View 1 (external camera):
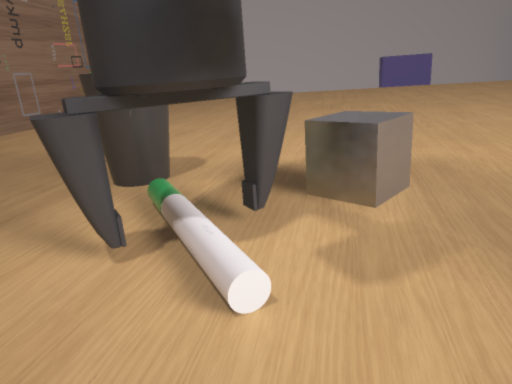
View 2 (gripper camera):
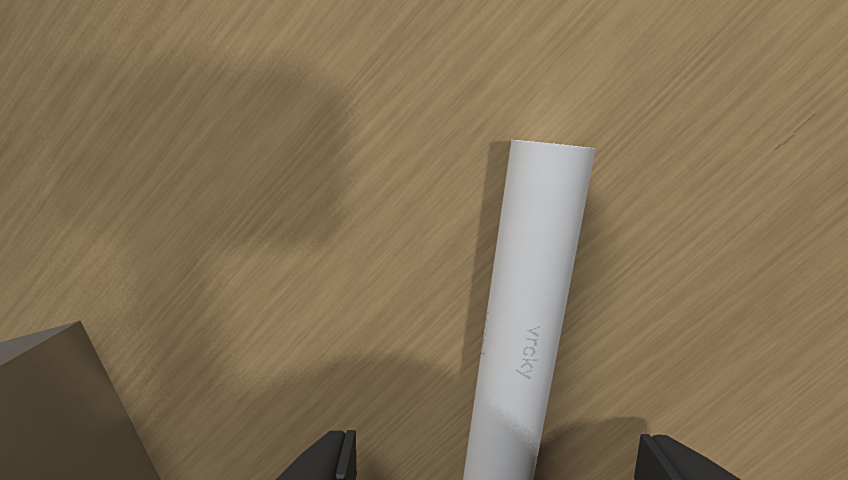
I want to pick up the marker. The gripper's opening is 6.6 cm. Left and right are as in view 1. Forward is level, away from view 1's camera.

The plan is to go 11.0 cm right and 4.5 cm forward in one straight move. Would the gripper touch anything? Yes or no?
Yes
